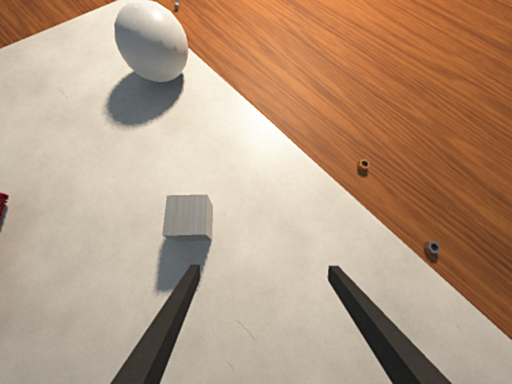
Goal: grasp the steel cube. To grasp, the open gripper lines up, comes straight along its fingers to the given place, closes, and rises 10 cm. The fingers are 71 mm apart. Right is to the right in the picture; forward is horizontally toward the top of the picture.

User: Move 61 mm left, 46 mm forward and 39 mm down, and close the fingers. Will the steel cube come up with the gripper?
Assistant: Yes
